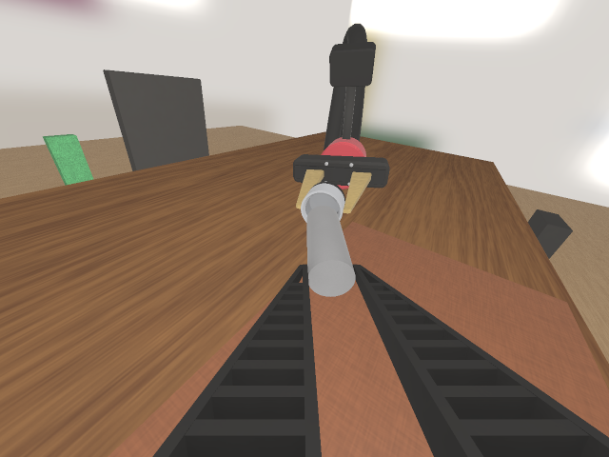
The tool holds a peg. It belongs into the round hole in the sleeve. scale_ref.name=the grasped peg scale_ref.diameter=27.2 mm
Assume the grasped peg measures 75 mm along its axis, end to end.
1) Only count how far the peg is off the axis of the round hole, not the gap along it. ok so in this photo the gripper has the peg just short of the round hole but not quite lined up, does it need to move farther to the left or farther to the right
farther to the left
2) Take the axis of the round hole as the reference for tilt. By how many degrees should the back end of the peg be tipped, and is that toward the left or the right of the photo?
13°, toward the left.
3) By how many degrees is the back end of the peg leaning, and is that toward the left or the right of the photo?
13°, toward the right.
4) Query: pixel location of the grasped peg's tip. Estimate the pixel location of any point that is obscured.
[322, 220]
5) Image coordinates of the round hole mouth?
[321, 210]
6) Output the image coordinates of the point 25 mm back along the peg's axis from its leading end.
[324, 235]
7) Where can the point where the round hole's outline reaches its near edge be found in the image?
[327, 196]
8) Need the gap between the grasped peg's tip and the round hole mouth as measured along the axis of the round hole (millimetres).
14.3
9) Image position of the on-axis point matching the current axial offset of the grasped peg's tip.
[318, 217]
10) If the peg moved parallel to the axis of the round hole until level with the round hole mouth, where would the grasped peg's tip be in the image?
[325, 213]
